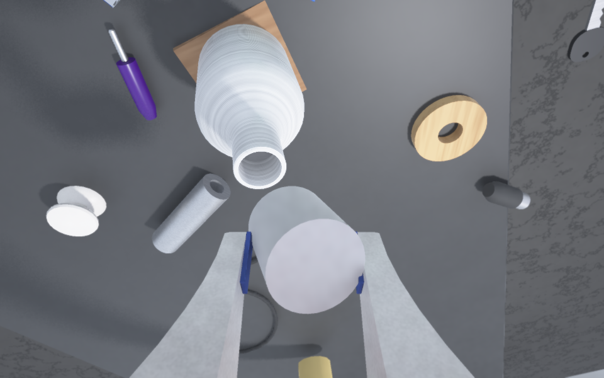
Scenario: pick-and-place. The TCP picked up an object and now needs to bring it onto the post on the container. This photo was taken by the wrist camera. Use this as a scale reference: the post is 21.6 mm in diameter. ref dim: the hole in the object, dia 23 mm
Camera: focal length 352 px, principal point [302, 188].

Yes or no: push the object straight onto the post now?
No. Swing the object's back end 9° left and 23° farther from the camera, pivoting on its leading end. Move the object 6.3 mm left and 6.2 mm farther from the camera. Then slide it straight on.
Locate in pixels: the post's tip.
[260, 169]
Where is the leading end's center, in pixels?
[288, 224]
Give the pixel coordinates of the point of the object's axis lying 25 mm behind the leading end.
[313, 262]
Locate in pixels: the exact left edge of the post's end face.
[235, 173]
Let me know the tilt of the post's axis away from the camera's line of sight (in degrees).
38°
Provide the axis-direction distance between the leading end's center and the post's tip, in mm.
38.6 mm
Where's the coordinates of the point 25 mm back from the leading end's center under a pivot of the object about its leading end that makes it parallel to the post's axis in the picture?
[303, 293]
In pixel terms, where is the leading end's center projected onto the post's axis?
[271, 241]
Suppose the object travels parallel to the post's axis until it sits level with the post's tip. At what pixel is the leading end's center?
[273, 154]
